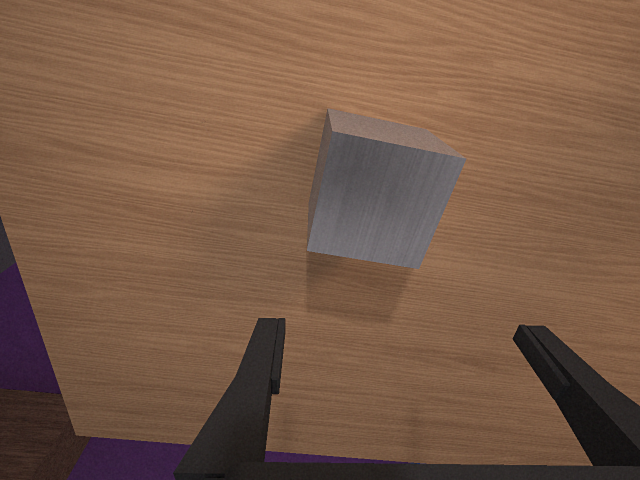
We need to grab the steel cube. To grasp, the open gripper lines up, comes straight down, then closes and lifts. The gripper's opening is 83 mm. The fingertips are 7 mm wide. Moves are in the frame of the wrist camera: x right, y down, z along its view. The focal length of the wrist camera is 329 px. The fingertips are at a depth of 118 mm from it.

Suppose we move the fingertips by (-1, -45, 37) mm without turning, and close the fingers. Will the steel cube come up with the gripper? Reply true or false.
false

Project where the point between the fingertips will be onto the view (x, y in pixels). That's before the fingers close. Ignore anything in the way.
(380, 211)

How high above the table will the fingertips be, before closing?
66 mm
